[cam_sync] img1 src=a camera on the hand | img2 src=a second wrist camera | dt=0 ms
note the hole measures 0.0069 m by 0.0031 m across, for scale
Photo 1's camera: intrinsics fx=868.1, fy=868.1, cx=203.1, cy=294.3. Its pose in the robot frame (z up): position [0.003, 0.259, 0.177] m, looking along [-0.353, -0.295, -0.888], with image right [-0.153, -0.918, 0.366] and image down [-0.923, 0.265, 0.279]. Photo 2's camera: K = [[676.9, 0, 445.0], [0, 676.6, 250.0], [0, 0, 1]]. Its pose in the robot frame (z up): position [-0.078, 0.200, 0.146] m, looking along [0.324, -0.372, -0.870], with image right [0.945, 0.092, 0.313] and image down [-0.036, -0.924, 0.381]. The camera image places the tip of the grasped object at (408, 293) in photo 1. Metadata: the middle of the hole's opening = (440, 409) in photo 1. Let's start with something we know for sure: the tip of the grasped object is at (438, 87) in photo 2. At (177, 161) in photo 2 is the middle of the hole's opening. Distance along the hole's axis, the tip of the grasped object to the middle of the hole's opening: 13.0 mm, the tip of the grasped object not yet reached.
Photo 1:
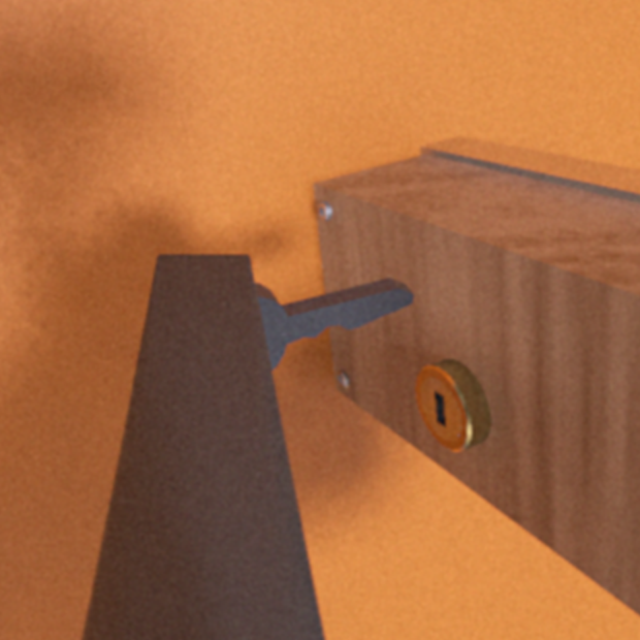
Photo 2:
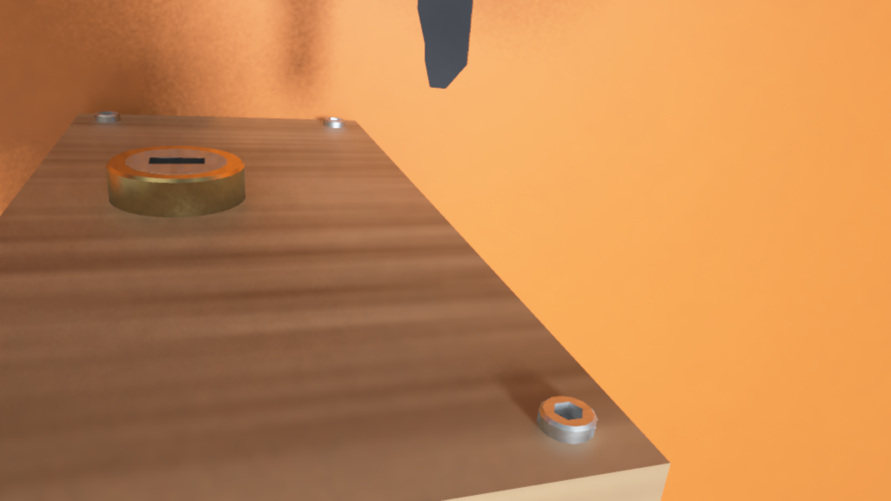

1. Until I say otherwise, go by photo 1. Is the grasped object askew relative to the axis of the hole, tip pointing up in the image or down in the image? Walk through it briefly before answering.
Tip at (408, 293)
20 mm back along its center line: (293, 323)
If it were straight, that would be at (297, 328)
The difference has a component of 6.5 px up in the image
At about 6.53 px/mm, that's 6.5 / 6.53 = 1.0 mm
Its back end leans asin(1.0 / 20) = 3° that way, so its tip points down in the image
Answer: down

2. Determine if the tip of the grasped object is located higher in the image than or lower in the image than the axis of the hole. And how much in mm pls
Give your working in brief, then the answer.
Tip at (408, 293), hole at (440, 409)
Gap along the axis ≈ 13.0 mm
Pushed straight in, it lands at (476, 272)
Its miss has a component of 117.1 px up in the image
Scale that way ≈ 5.74 px/mm
Offset = 117.1 / 5.74 = 20.4 mm
Answer: higher, 20.4 mm

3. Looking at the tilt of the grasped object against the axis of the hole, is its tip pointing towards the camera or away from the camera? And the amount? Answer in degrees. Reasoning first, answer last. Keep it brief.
If it were straight, the grasped object would be seen about 60° from end-on
It's seen about 63° from end-on
Its back end leans 63 - 60 = 3° away from the camera, so its tip points towards the camera
Answer: towards, 3 deg

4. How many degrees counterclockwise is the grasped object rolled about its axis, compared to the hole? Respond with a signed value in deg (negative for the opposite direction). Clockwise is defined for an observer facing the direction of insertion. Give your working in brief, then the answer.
Across its tip, its midline runs from (404, 288) to (413, 299)
Matched to the hole, that would run from (404, 291) to (413, 296)
So it's rolled about 23° clockwise
Answer: -23

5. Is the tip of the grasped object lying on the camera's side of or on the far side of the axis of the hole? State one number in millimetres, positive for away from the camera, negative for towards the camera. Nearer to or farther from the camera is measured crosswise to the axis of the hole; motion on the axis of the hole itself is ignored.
-26.6

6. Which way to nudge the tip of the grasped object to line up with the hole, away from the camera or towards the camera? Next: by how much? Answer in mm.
away, 26.6 mm
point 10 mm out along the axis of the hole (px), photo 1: (395, 425)
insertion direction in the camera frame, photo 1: [0.92, -0.27, 0.30]
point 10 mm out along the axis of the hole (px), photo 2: (172, 84)
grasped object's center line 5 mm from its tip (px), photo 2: (441, 45)
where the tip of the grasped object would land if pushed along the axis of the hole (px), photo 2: (429, 188)
